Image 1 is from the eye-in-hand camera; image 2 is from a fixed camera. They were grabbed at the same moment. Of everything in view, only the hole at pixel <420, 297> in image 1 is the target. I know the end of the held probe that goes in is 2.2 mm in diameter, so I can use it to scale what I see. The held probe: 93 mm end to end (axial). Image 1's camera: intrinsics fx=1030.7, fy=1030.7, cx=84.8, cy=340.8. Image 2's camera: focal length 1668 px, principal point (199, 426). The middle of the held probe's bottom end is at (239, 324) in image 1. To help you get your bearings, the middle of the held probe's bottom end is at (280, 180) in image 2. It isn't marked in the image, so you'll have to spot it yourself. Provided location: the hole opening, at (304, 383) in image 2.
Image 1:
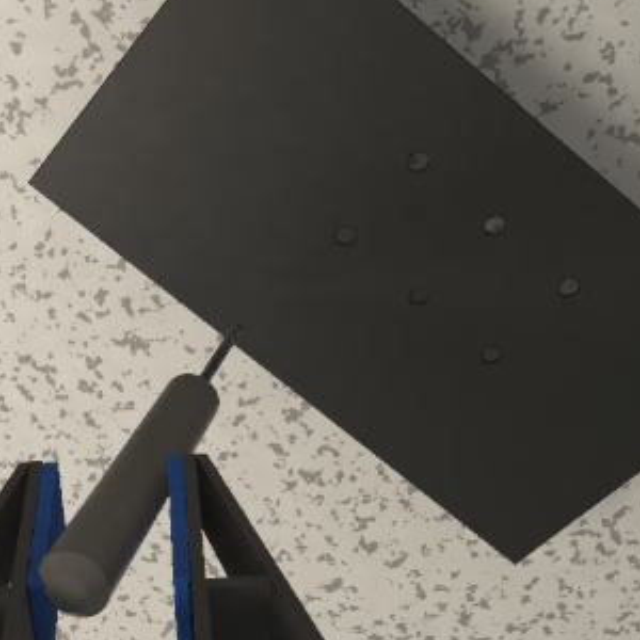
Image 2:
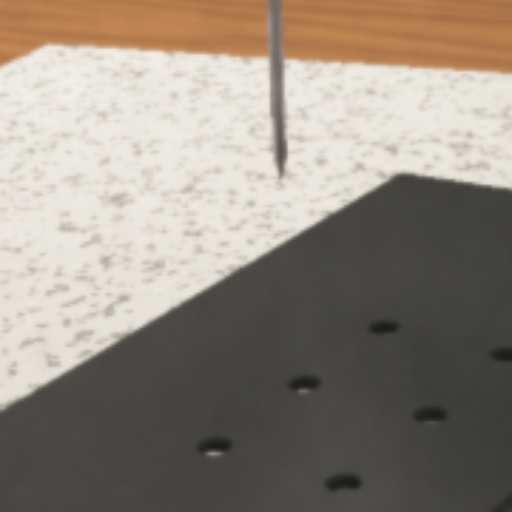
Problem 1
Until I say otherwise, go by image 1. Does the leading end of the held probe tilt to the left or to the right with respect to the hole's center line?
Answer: Right

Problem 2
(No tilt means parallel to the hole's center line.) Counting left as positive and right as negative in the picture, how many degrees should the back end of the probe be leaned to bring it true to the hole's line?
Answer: -9°

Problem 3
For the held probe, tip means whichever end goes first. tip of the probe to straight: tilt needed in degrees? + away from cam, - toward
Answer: -4°

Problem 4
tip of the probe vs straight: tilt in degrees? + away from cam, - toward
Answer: +4°
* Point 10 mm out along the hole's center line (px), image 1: (425, 317)
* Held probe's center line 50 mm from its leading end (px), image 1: (167, 436)
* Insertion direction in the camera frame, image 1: [0.19, -0.43, 0.88]
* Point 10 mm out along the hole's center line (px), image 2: (298, 317)
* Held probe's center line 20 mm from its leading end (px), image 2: (275, 47)
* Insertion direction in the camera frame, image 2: [0.10, 0.88, 0.46]
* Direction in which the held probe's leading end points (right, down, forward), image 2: [0.05, 0.95, 0.31]
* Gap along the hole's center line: 1.70 cm
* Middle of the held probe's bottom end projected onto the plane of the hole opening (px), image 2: (289, 282)
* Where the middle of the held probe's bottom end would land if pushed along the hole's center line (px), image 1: (244, 291)

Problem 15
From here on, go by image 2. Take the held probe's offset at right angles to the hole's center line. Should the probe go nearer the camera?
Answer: Yes
